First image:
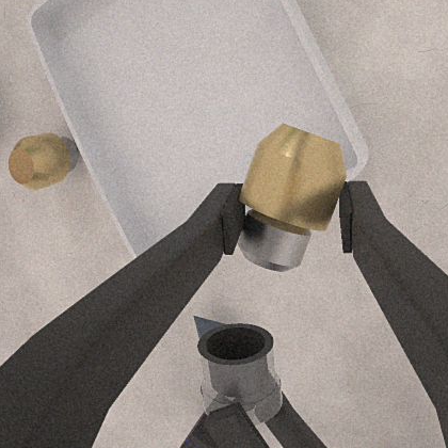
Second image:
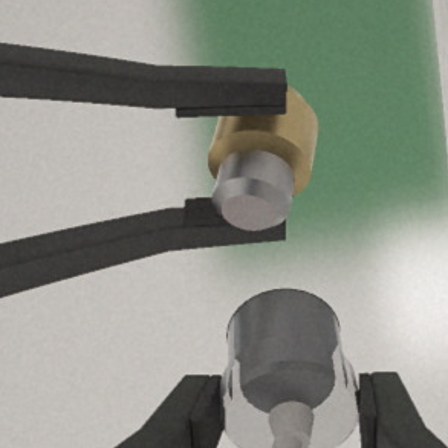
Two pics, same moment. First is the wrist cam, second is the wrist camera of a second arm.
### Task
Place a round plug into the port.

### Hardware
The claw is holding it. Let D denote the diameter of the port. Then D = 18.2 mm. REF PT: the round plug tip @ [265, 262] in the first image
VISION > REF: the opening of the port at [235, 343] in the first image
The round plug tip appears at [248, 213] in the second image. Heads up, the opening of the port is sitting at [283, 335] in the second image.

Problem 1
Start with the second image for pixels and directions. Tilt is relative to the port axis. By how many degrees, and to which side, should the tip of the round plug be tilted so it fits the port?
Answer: 11.3° to the right

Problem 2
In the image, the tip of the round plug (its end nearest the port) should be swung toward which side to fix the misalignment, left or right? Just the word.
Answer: right

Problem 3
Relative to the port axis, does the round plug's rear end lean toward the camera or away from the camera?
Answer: Toward

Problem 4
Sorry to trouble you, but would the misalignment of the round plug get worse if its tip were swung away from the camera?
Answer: Yes

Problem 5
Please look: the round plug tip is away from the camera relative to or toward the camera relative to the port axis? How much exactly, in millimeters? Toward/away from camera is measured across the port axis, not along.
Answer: 11.8 mm toward

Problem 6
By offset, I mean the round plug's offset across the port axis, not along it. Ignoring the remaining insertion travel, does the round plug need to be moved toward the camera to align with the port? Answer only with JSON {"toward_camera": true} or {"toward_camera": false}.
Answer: {"toward_camera": false}

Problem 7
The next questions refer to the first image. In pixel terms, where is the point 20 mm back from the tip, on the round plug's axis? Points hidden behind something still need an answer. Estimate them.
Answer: [290, 191]

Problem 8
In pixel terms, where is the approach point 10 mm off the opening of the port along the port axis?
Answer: [232, 314]

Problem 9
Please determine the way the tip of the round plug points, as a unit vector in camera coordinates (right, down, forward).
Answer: [-0.34, 0.94, 0.06]

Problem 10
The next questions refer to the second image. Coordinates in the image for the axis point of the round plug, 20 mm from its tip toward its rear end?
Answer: [262, 149]

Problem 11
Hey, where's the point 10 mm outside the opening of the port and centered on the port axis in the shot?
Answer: [281, 306]

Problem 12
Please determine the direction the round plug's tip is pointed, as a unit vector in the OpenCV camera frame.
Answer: [-0.08, 0.87, -0.48]

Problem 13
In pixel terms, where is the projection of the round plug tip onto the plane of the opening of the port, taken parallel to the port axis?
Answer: [250, 289]

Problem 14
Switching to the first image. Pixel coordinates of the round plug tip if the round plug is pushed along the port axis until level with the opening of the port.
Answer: [272, 355]
